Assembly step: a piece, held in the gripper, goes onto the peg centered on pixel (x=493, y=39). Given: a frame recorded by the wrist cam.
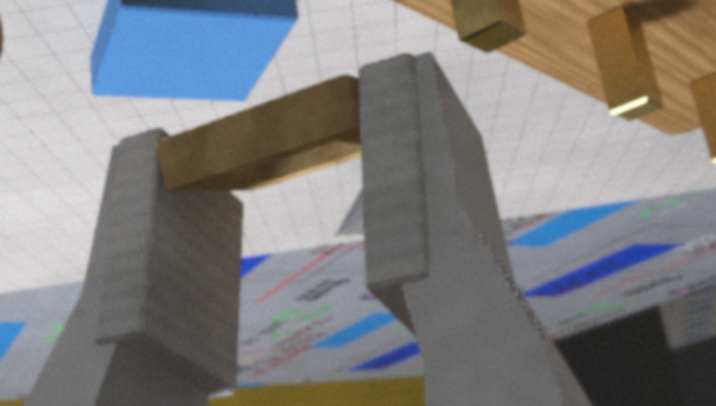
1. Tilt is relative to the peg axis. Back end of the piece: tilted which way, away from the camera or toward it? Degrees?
Away from the camera, 14°
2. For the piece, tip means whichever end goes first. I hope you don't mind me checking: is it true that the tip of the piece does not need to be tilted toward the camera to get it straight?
Yes
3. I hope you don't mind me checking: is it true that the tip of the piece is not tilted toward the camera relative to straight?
No
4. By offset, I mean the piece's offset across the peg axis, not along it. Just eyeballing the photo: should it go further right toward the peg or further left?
It should go further right.
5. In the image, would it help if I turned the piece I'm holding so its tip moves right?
Yes
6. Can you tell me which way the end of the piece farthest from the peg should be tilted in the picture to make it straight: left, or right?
Left
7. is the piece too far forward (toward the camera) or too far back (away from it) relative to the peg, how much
too far back, 1 mm
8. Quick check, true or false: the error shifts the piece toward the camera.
False
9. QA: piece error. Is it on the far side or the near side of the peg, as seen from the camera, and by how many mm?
Far side, 1 mm
